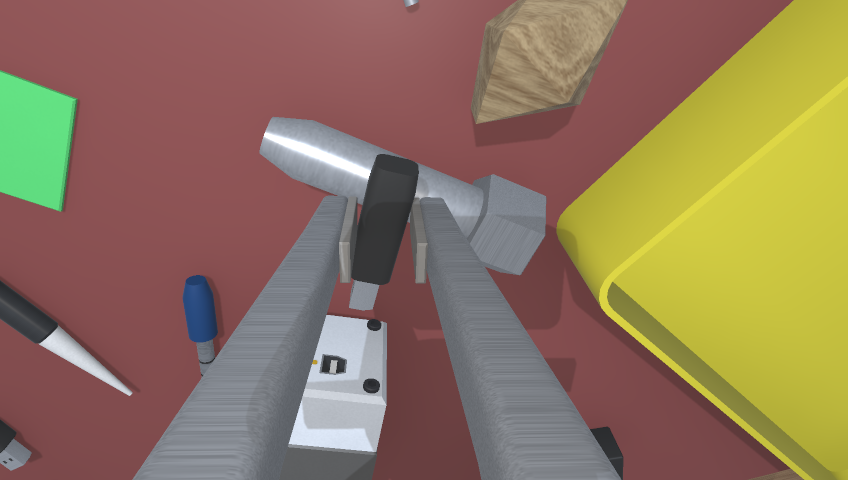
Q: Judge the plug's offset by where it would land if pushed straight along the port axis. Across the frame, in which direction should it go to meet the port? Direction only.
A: left
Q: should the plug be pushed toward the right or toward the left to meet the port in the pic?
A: toward the left
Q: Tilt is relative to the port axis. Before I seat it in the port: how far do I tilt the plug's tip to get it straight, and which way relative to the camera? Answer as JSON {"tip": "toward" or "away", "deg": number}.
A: {"tip": "toward", "deg": 5}
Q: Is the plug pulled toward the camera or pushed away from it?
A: pulled
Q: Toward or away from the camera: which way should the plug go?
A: Away from the camera
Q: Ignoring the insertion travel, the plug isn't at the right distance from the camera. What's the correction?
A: Move it farther from the camera.
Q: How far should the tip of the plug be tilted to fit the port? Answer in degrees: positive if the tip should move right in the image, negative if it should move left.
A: +4°
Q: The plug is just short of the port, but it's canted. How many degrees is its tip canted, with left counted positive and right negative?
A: +4°
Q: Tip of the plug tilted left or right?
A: Left
